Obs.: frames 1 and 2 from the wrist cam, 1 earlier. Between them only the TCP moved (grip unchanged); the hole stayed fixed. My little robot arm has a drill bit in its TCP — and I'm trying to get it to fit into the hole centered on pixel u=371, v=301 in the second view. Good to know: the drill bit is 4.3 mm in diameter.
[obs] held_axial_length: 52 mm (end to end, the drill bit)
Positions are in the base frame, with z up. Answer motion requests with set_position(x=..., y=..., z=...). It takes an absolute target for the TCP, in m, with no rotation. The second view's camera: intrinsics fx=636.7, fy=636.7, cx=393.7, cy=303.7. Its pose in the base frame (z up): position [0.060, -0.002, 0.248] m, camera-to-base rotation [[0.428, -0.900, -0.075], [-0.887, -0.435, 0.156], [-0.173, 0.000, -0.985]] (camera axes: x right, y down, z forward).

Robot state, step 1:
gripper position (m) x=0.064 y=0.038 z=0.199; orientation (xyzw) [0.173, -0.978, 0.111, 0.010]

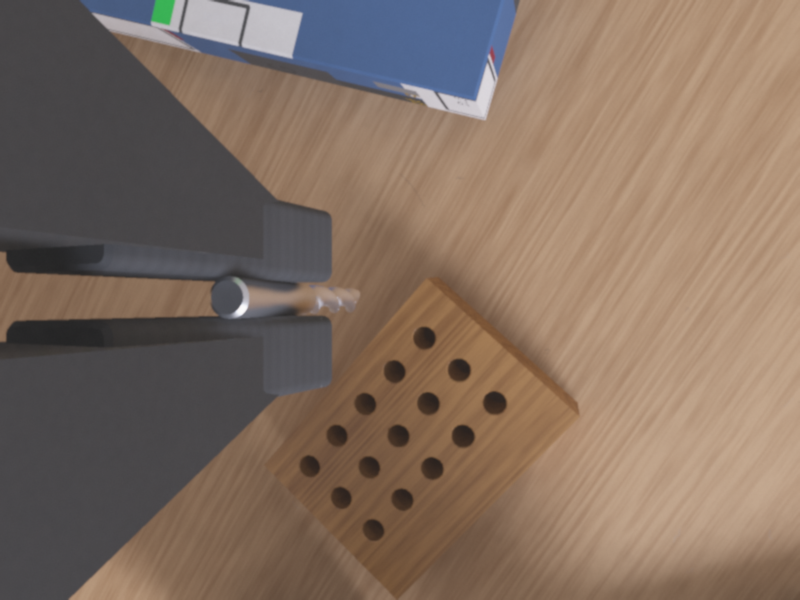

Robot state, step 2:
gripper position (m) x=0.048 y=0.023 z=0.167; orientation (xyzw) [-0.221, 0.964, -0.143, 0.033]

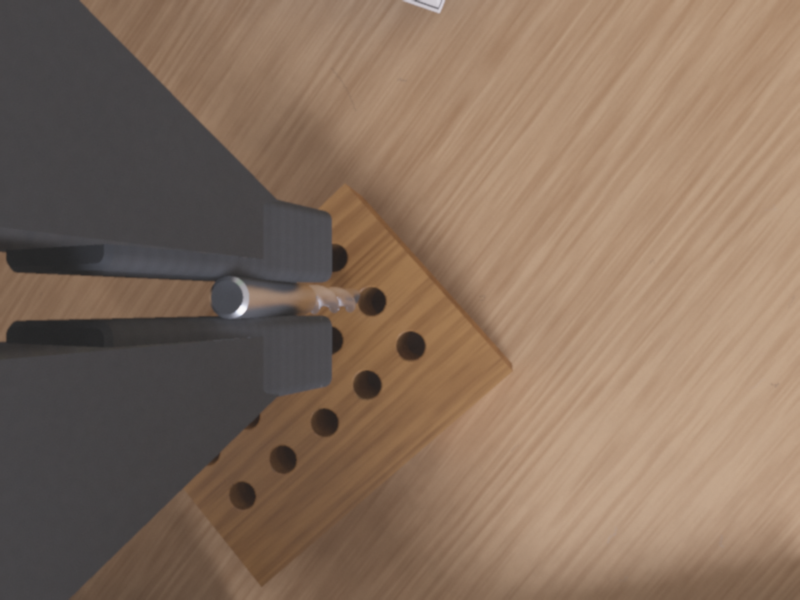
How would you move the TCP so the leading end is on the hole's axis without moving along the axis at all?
set_position(x=0.049, y=0.020, z=0.167)
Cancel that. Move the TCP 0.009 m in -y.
set_position(x=0.048, y=0.014, z=0.167)
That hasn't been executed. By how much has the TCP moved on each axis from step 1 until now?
x=-0.016 y=-0.015 z=-0.032
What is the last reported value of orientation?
[-0.221, 0.964, -0.143, 0.033]
